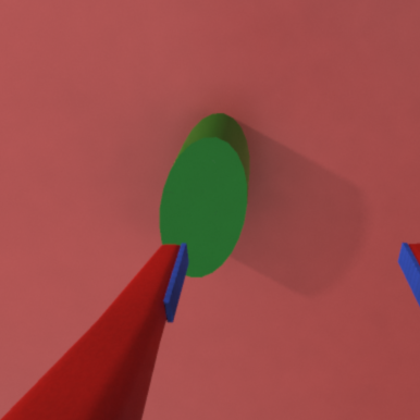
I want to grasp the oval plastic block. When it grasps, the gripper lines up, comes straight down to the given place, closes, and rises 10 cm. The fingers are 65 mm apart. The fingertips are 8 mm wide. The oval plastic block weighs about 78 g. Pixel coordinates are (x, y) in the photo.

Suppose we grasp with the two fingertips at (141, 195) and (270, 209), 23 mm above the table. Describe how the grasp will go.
It's held firmly, and lifts cleanly.
